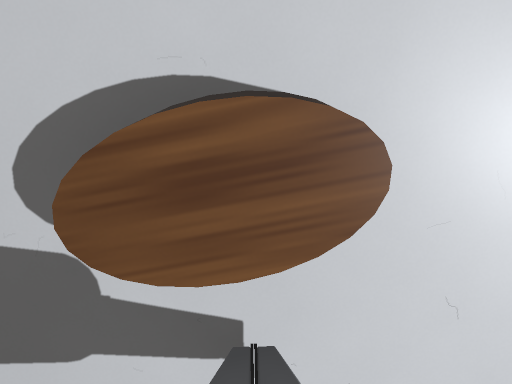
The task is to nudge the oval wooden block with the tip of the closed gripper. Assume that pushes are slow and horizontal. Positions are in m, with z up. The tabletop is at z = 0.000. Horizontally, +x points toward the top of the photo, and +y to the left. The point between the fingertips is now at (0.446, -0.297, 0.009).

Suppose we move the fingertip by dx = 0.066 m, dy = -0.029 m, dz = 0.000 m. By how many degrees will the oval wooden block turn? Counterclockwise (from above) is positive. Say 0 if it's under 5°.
33

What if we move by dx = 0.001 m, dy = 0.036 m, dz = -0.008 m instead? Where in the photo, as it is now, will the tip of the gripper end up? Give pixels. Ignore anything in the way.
(125, 342)
